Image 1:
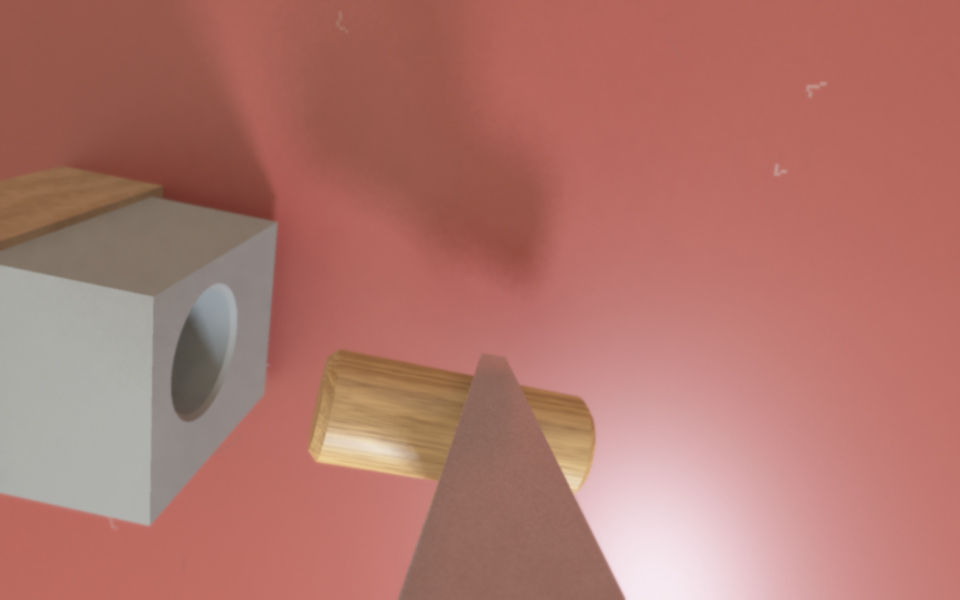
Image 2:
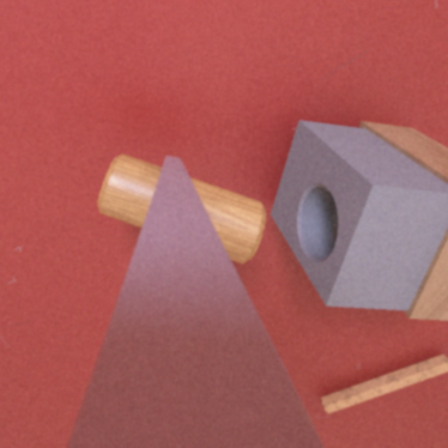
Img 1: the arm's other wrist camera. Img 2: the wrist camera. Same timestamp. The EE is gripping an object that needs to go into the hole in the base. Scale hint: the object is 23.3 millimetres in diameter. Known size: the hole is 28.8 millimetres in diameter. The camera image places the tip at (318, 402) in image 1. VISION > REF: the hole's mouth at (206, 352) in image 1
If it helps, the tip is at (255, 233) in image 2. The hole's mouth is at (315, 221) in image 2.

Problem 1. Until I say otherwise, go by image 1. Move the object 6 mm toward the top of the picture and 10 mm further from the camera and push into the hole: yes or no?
No. Tilt the object's rear end 16.7° nearer to the camera, pivoting on its tip. Then make that move, and guide it straight in.
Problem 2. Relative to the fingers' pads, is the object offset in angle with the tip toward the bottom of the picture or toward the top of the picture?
up
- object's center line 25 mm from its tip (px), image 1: (435, 423)
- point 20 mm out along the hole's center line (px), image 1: (294, 370)
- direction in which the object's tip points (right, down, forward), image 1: [-0.95, -0.21, -0.25]
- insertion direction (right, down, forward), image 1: [-0.98, -0.20, 0.04]
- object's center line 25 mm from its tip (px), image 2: (191, 211)
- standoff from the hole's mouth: 29 mm
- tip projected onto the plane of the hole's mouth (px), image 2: (329, 239)
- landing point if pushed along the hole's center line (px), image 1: (180, 373)
